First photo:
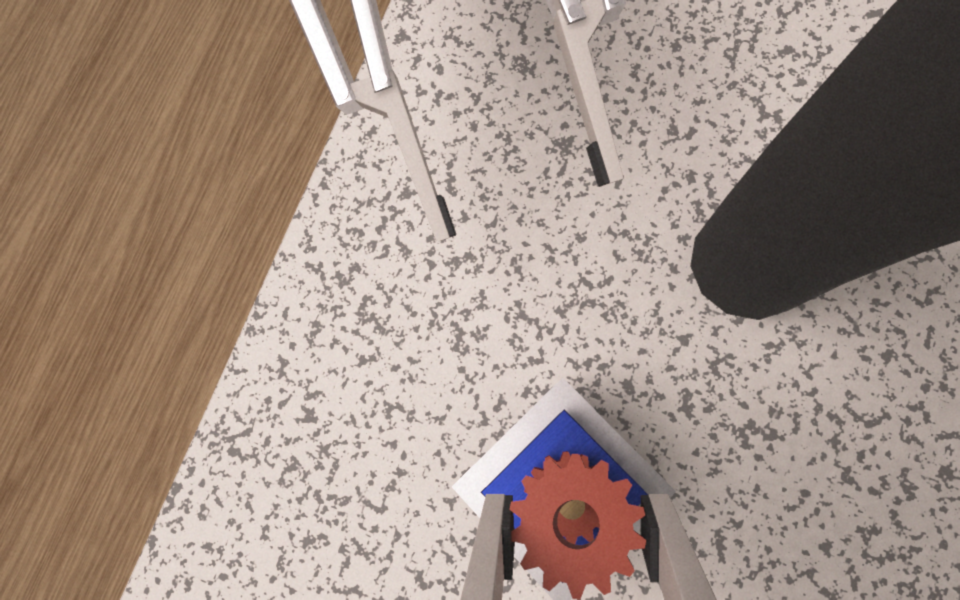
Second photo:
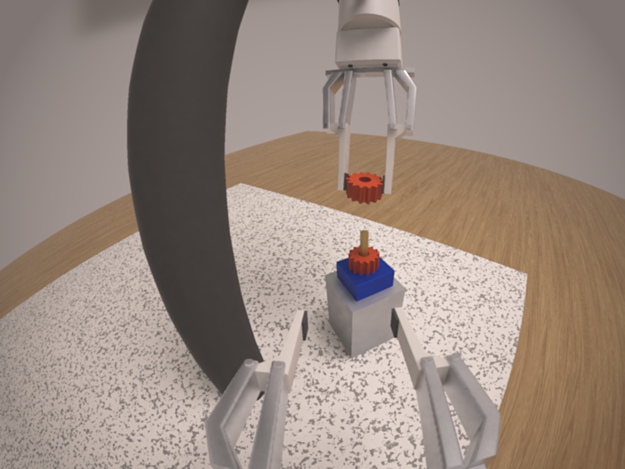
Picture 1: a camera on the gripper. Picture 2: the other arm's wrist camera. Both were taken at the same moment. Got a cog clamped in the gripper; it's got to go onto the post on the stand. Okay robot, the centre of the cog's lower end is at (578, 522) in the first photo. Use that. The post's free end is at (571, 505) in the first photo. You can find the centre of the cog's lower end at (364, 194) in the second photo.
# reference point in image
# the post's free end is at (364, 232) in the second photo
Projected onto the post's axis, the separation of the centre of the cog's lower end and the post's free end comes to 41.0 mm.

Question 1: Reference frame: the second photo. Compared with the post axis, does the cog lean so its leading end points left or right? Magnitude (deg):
left, 4°
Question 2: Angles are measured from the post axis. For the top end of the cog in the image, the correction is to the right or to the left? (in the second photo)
left
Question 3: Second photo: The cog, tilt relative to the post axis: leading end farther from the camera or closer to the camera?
farther
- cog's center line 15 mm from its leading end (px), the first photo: (576, 524)
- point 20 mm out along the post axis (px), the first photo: (574, 512)
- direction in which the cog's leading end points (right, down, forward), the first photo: [0.19, 0.30, 0.94]
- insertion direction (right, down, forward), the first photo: [0.10, 0.21, 0.97]
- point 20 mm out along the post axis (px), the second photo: (364, 214)
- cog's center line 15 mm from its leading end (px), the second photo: (365, 180)
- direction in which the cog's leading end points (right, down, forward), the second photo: [0.05, 0.79, 0.61]
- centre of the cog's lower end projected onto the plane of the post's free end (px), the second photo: (364, 232)
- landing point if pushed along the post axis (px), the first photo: (572, 506)
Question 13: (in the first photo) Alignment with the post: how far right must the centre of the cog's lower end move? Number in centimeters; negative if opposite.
0.0
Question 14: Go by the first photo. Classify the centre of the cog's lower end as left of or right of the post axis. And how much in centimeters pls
0.0 cm
